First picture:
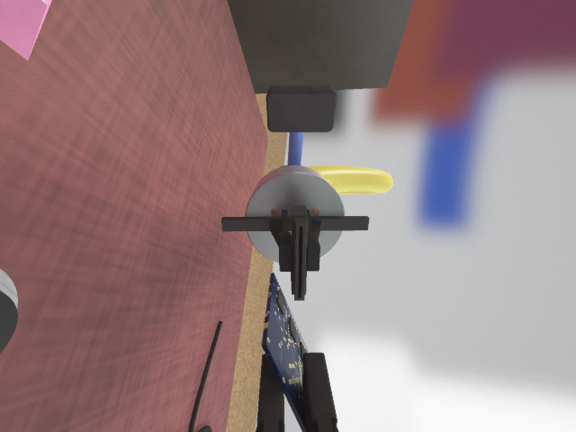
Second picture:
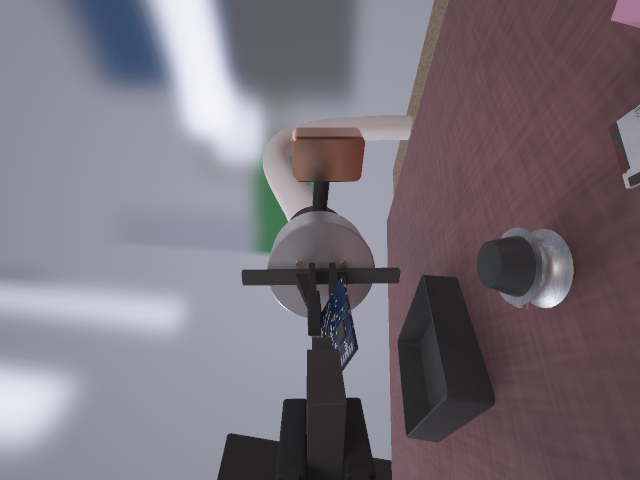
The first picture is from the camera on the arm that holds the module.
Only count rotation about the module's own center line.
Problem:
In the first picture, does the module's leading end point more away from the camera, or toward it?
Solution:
Away
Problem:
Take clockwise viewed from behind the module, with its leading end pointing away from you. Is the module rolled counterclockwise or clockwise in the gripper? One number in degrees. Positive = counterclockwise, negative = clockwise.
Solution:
+21
